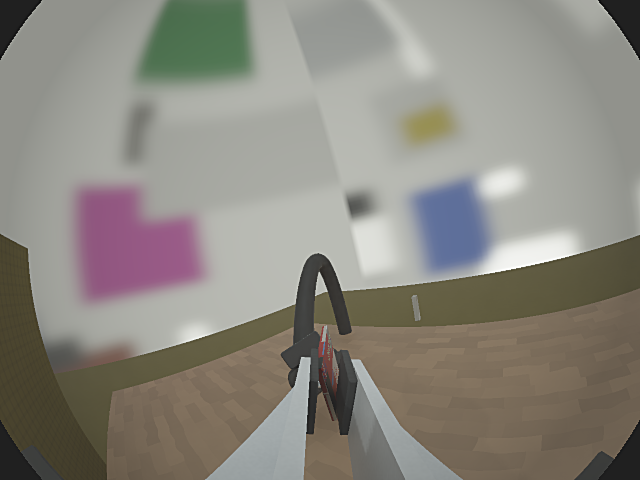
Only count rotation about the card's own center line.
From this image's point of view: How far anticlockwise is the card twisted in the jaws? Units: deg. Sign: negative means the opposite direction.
18

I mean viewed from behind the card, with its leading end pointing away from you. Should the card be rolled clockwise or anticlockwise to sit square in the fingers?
clockwise

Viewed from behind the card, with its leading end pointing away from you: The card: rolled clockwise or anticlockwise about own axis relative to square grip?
anticlockwise

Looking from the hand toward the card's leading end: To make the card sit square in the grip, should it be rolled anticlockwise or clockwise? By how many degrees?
18° clockwise
